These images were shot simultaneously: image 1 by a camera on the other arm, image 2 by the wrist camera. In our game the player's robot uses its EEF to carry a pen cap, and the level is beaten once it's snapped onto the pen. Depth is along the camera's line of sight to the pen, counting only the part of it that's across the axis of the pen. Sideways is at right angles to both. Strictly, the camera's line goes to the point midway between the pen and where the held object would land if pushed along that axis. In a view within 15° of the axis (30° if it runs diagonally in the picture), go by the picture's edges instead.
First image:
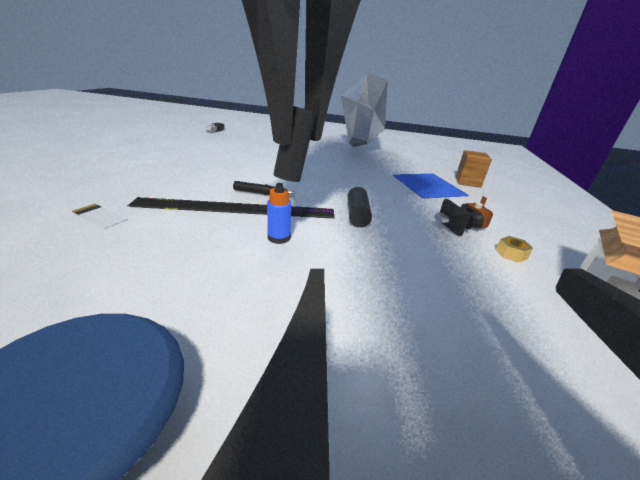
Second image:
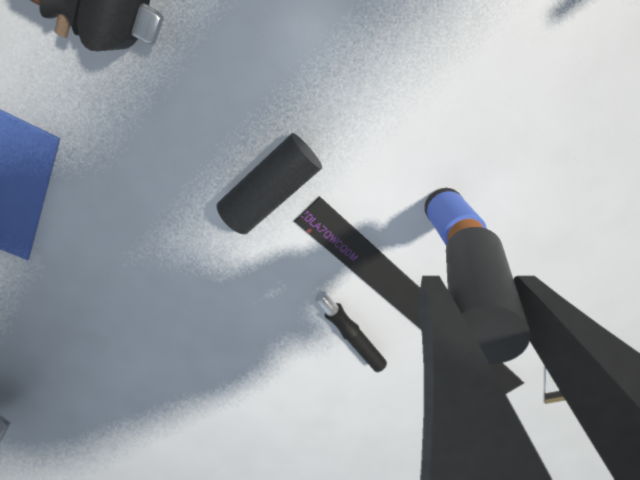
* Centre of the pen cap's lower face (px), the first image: [286, 178]
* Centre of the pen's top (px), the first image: [279, 183]
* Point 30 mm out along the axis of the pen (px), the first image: [279, 138]
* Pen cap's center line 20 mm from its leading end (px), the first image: [293, 148]
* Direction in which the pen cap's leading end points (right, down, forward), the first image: [-0.25, 0.91, 0.33]
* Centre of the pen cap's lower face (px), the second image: [473, 250]
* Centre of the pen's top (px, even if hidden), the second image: [478, 251]
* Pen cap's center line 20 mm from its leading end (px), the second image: [479, 282]
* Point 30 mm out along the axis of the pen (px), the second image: [516, 302]
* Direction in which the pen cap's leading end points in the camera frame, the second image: [0.25, -0.46, 0.85]
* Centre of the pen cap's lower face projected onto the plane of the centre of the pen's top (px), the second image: [469, 244]
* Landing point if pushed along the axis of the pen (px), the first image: [286, 184]
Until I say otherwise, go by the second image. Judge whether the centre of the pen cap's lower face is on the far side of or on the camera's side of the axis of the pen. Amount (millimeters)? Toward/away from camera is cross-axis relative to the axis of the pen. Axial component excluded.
4.7 mm to the camera's side
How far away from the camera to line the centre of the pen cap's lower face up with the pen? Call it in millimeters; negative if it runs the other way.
4.7
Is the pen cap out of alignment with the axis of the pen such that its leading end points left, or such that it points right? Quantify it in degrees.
12 degrees right
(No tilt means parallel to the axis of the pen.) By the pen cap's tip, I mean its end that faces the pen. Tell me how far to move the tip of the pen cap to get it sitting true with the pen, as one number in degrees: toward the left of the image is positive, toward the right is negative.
12°
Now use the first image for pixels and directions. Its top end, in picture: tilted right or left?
right
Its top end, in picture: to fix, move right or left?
left
